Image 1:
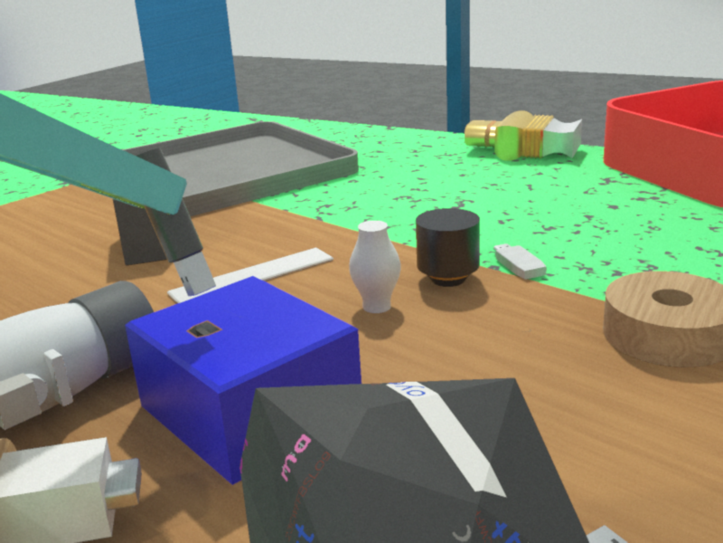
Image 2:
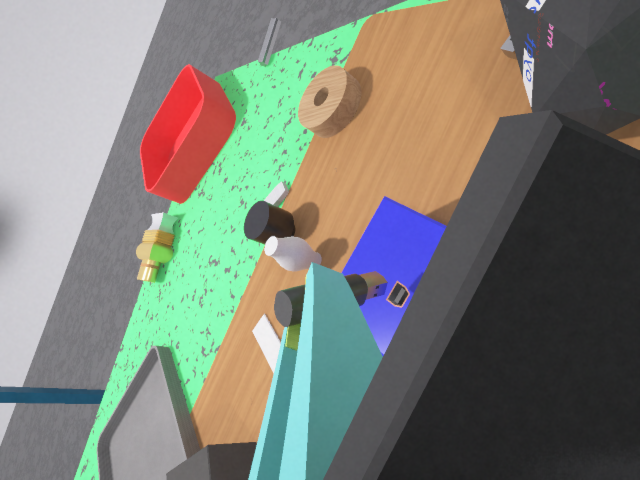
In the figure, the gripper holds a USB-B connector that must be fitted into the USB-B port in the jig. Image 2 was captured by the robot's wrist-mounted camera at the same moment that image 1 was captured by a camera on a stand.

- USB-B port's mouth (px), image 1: (203, 329)
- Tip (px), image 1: (201, 291)
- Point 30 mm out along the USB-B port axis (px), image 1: (190, 244)
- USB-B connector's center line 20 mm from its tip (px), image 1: (176, 232)
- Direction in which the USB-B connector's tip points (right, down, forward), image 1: [0.37, 0.92, 0.14]
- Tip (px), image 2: (380, 283)
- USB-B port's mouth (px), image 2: (398, 295)
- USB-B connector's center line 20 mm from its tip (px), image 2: (342, 293)
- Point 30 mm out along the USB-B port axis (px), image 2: (352, 279)
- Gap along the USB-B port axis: 14.1 mm
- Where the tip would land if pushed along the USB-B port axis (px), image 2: (400, 291)
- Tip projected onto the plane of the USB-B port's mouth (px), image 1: (207, 331)
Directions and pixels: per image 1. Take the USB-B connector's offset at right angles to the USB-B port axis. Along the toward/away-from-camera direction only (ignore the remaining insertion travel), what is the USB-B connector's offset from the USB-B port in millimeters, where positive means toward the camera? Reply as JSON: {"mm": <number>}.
{"mm": 1.4}
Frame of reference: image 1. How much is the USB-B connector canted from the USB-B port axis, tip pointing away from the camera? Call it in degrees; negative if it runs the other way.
-19
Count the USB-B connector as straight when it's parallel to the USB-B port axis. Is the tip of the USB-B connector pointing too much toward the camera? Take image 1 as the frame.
Yes
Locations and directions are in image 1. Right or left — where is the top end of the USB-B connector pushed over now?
It is pushed over to the left.
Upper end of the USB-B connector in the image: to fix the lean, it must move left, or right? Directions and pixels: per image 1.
right
